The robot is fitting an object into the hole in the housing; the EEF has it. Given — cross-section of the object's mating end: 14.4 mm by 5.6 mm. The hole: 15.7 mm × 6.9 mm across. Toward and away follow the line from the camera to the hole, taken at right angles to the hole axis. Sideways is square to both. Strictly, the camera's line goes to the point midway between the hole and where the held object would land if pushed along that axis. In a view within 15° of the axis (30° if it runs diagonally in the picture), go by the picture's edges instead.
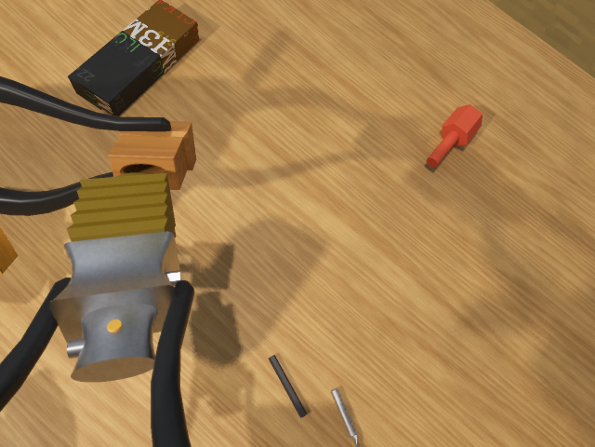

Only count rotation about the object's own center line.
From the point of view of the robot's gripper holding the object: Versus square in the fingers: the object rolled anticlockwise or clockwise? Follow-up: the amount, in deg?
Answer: Clockwise, 1°
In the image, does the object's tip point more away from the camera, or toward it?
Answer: Away
